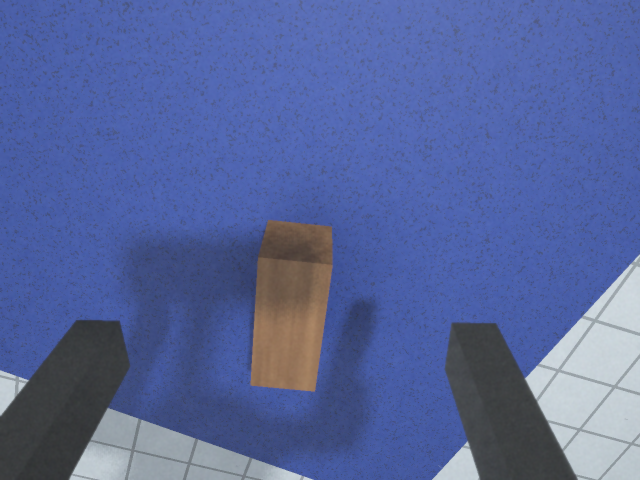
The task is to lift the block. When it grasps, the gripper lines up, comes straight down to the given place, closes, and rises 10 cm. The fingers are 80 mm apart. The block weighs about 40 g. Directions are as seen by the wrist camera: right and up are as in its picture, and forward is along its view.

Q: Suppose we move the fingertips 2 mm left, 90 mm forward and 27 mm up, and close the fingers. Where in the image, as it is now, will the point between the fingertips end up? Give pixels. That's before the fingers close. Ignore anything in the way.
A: [296, 236]

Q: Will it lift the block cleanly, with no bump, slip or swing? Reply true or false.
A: true

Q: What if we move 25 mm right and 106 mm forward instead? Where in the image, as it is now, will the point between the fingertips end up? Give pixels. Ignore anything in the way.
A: [354, 294]

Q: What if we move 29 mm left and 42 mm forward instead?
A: [207, 315]

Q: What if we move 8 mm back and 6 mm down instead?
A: [283, 375]

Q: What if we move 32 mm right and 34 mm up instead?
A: [416, 205]

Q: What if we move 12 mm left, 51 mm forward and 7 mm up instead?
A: [262, 293]

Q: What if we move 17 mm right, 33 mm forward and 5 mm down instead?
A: [347, 336]

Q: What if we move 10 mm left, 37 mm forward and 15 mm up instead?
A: [265, 273]

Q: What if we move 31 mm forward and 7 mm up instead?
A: [293, 297]
